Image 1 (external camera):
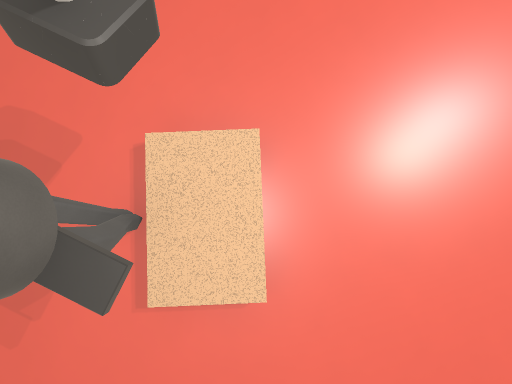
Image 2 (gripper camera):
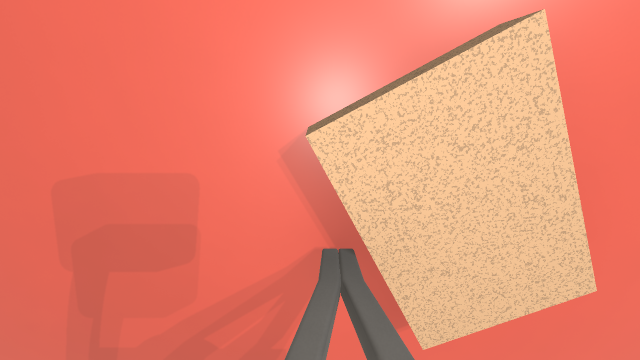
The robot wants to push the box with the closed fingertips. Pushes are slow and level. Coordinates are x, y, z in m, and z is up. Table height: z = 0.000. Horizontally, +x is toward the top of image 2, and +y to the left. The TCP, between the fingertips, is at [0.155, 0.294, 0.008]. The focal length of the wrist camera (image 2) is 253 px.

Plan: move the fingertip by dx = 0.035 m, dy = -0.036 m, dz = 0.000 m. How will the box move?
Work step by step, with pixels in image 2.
The push goes from [337, 257] to [411, 199].
In image 2, it goes mostly right.
The center of mass is at [455, 210]. Projected to the push's height, it's at [452, 207].
The push's line passes above the center of mass.
Pushing right, above the center of mass, turns it clockwise.
Answer: It slides, and turns clockwise by about 15° (seen from above).

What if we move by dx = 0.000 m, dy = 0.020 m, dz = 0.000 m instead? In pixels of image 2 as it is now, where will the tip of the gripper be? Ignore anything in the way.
[300, 257]

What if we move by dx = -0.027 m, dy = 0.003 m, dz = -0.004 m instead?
[330, 290]
